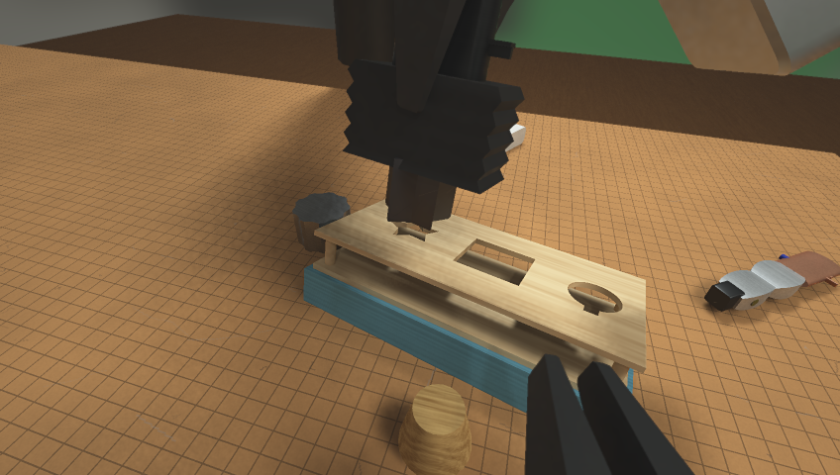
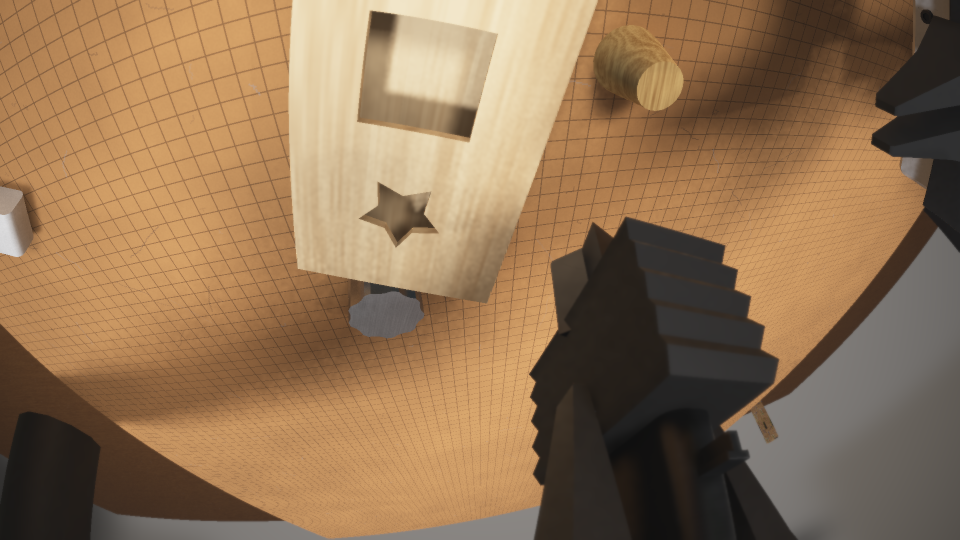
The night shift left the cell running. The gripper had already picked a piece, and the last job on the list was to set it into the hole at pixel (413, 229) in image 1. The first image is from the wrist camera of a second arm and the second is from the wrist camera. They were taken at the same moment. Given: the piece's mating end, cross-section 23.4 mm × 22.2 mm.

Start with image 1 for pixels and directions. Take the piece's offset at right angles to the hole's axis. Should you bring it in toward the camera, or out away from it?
Out away from it
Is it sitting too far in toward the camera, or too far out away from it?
Too far in toward the camera
